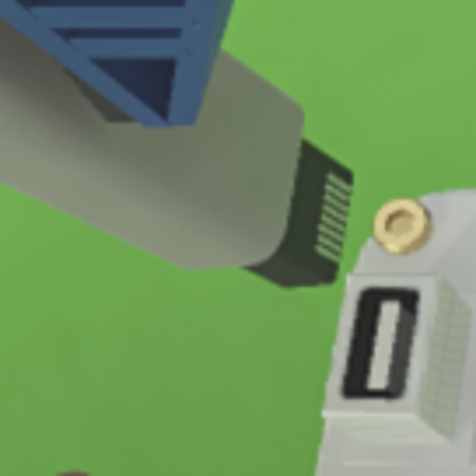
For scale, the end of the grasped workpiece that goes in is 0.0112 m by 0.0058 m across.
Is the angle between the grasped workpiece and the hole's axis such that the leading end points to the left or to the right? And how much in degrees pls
12° right
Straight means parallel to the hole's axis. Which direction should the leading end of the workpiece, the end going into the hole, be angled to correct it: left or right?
left
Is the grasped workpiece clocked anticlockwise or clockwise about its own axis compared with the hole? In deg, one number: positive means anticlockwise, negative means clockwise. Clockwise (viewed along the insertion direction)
1
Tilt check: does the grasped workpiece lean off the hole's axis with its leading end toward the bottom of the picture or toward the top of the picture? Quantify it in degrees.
1° up
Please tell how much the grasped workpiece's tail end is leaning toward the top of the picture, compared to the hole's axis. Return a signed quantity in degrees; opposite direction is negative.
-1
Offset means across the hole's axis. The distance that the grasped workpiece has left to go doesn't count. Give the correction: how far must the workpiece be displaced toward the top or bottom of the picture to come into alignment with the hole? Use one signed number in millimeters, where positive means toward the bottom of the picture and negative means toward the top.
+5 mm
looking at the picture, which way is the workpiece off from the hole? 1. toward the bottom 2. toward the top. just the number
2
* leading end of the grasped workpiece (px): (319, 229)
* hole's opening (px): (381, 342)
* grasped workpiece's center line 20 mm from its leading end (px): (169, 141)
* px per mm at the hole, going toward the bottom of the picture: 9.6
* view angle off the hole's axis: 26°
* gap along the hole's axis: 18 mm
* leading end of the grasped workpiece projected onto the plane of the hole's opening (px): (385, 294)
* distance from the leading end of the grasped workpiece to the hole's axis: 5 mm
